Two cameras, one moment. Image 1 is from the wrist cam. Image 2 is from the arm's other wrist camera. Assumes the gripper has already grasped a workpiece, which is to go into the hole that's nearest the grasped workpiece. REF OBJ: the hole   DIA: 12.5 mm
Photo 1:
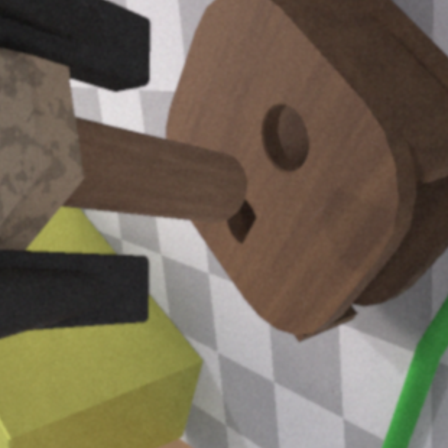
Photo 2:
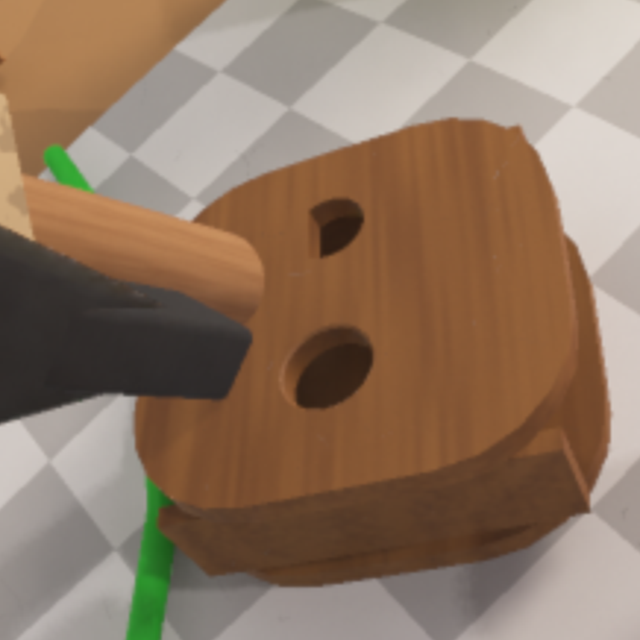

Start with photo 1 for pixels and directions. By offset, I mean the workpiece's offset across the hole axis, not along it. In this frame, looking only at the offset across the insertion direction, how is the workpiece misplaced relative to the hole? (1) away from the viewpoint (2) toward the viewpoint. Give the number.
2
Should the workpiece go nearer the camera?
No
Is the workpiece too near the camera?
Yes
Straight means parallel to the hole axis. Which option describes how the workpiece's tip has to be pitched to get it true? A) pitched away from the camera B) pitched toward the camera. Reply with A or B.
B
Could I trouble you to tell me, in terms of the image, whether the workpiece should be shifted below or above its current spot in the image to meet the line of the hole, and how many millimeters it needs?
Above, 4.8 mm
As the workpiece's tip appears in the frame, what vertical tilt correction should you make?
Tip tilted up
